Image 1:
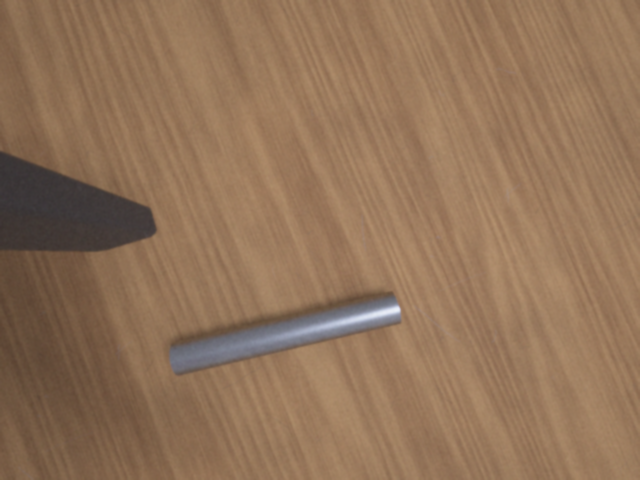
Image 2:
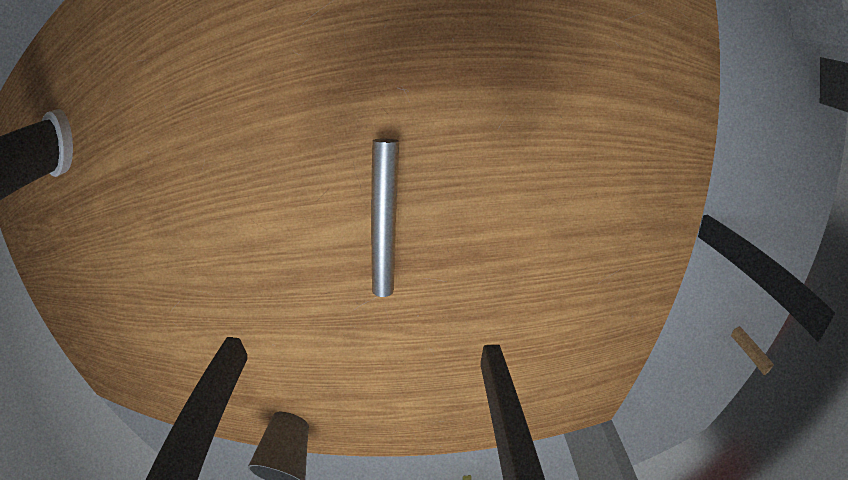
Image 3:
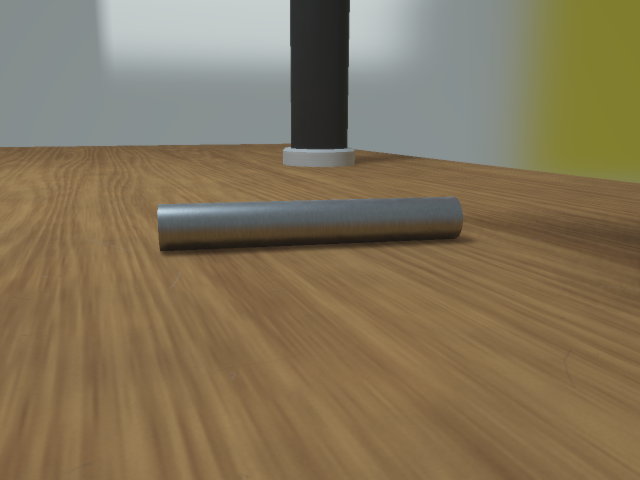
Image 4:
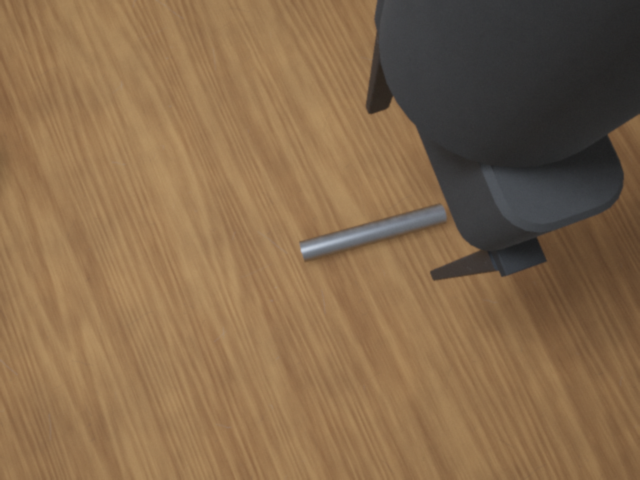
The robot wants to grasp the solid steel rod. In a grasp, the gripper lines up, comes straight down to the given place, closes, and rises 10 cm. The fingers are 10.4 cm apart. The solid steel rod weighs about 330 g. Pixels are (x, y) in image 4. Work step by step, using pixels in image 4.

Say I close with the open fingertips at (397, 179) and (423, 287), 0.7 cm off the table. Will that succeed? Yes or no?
Way in: clear.
The fingers overlap it by 1.3 cm from their tips.
Width at the pads: 1.9 cm
Once gripped, the pads press on it head-on.
Weight: about 330 g
Center of mass: (372, 232), 3.5 cm horizontally from the middle of where it's gripped
The pads can hold that.
Answer: Yes
